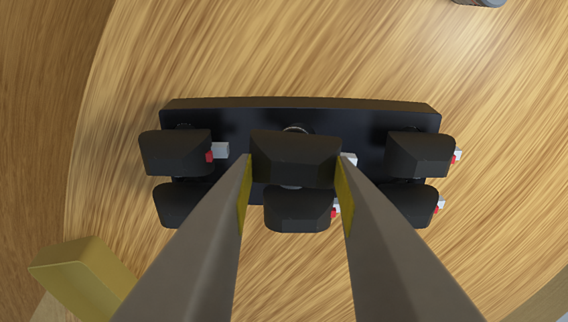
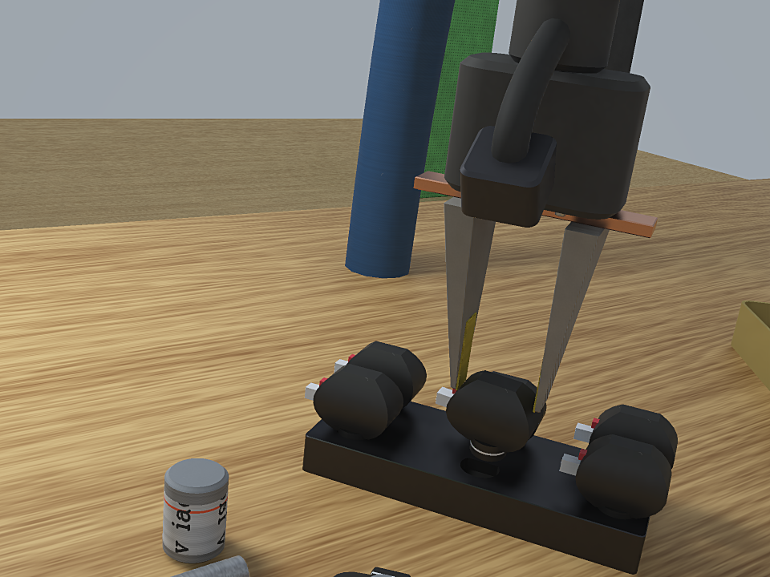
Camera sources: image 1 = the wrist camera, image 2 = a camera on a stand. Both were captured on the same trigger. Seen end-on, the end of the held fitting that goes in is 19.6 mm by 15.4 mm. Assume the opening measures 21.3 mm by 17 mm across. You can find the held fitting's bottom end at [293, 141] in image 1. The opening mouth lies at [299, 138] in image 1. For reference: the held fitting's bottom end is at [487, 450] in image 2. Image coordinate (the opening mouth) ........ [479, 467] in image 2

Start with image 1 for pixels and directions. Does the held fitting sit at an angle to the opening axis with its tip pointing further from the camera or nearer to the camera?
Further
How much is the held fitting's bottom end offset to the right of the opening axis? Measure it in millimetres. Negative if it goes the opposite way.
-3.3
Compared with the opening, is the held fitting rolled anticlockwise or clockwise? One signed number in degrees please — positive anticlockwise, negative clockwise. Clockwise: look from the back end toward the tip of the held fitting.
-4
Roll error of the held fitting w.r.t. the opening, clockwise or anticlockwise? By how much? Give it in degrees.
Clockwise, 4°
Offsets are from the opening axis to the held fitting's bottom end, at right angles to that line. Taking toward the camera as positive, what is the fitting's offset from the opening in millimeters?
4.8 mm
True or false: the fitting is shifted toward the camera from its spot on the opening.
True
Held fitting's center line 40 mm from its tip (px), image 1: [294, 171]
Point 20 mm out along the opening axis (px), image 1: [300, 153]
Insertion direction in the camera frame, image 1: [0.00, -0.50, 0.87]
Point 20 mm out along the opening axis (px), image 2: [485, 434]
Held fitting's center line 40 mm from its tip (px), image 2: [499, 386]
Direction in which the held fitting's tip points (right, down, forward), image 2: [-0.09, 0.89, 0.44]
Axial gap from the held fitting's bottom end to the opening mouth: 13.4 mm
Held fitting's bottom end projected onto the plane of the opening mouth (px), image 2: [484, 472]
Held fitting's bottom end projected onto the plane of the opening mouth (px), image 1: [293, 131]
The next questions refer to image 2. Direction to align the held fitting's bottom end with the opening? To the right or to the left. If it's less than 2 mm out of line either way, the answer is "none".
Left
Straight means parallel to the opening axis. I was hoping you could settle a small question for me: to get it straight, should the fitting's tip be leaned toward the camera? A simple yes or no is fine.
Yes
